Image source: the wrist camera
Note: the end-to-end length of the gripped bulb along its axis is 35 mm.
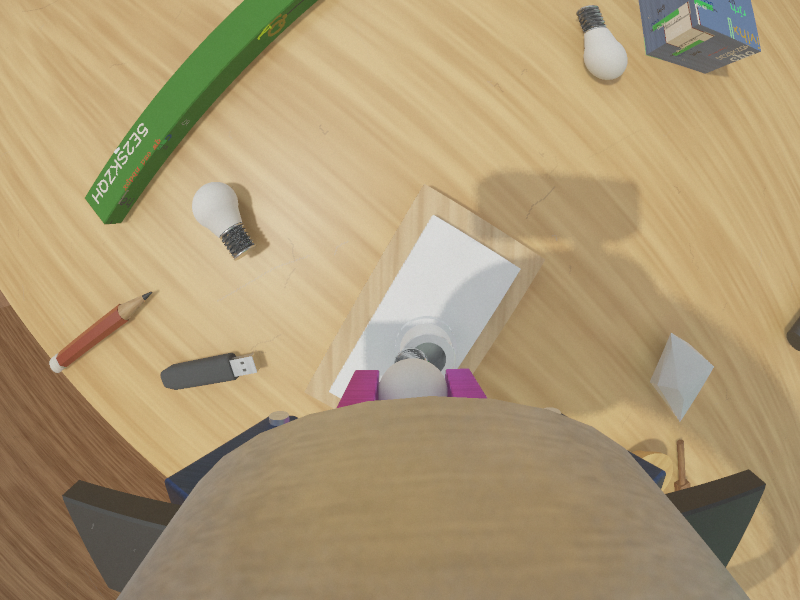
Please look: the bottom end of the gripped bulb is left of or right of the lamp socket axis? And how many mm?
left, 6.0 mm
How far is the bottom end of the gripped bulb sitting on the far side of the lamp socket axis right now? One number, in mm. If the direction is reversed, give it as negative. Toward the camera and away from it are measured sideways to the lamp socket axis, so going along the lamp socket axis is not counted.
-0.9
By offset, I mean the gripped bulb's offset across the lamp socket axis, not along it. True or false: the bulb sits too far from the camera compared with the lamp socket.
False
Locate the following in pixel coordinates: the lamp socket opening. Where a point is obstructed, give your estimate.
x=427, y=359
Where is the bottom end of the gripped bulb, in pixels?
x=411, y=363
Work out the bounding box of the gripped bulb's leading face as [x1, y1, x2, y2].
[394, 347, 427, 378]
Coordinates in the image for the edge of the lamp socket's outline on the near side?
x=426, y=342
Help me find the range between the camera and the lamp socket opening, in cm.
14.7 cm
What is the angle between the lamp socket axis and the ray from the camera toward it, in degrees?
20°
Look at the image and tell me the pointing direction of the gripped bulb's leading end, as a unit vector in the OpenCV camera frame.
[0.02, -0.18, 0.98]
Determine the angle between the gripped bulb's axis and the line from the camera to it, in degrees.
21°
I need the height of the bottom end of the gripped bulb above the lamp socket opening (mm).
3.7 mm
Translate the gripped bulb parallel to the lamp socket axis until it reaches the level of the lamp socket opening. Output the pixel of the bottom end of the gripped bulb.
x=411, y=359
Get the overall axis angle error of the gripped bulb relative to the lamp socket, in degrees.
0°
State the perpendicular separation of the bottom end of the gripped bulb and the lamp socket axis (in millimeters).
6.0 mm
